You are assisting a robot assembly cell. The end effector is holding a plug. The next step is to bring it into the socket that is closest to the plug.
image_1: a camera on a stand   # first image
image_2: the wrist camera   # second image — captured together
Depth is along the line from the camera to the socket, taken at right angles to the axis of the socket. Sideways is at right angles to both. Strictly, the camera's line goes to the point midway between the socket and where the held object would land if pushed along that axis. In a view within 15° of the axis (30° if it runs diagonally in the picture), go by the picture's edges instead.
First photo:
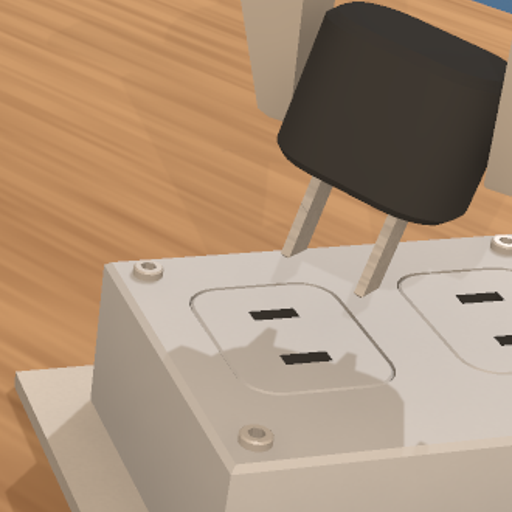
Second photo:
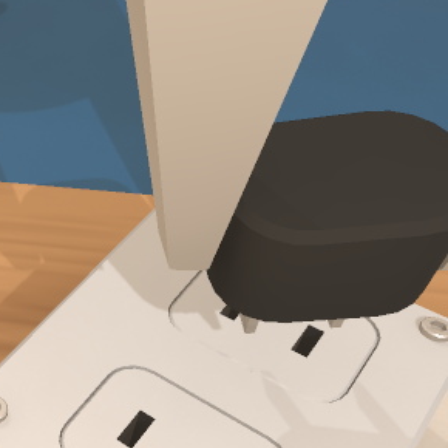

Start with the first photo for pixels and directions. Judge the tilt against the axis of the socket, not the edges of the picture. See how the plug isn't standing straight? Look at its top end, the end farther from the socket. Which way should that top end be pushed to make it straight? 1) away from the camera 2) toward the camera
2
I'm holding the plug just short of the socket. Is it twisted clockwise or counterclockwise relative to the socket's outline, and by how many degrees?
Counterclockwise, 40 degrees.
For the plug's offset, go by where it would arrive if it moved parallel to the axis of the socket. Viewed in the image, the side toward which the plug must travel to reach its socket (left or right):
Left
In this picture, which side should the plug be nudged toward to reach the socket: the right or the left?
It should be nudged toward the left.
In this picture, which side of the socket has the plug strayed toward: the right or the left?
It has strayed toward the right.
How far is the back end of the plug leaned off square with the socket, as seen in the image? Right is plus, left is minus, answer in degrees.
12°
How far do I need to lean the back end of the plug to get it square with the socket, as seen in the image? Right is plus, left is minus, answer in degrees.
-12°
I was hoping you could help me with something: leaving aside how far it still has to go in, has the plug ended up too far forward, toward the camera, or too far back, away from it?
back
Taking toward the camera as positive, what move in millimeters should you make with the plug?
4.8 mm
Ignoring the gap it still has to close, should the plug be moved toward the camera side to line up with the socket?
Yes
